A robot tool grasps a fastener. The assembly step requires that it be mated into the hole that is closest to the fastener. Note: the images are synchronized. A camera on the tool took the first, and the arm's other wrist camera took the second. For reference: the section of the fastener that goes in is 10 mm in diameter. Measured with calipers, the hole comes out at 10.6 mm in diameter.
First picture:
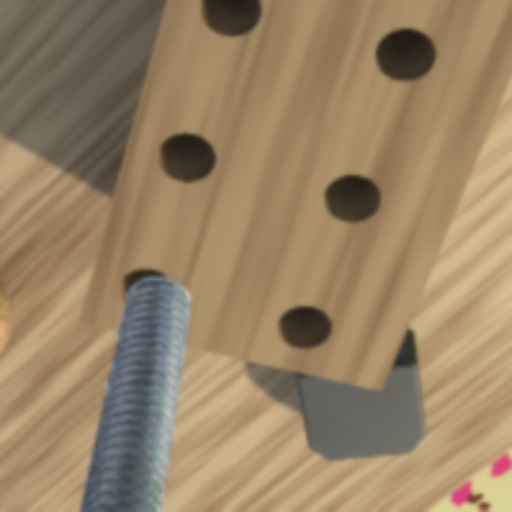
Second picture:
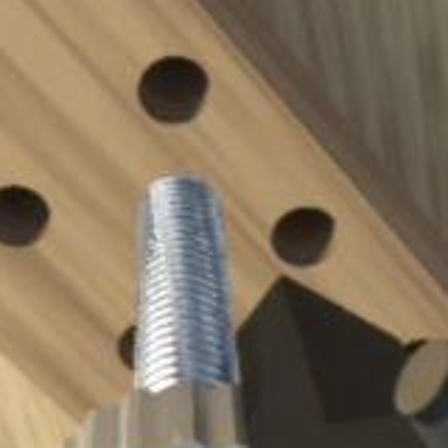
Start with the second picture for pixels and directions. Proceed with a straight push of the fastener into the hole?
Yes. It's lined up and straight, so guide it straight in.
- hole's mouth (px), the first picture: (186, 157)
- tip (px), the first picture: (159, 300)
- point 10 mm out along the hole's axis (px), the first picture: (180, 191)
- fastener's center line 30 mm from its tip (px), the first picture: (129, 461)
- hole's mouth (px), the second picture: (174, 90)
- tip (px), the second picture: (179, 208)
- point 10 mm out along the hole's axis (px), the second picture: (175, 118)
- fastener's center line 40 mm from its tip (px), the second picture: (186, 407)
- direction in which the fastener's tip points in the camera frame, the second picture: [0.00, -0.53, 0.85]
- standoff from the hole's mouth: 37.3 mm
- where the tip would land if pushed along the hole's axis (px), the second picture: (174, 90)
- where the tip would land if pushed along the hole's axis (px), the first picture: (186, 157)
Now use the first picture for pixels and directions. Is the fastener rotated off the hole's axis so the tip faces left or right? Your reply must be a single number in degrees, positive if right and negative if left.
0
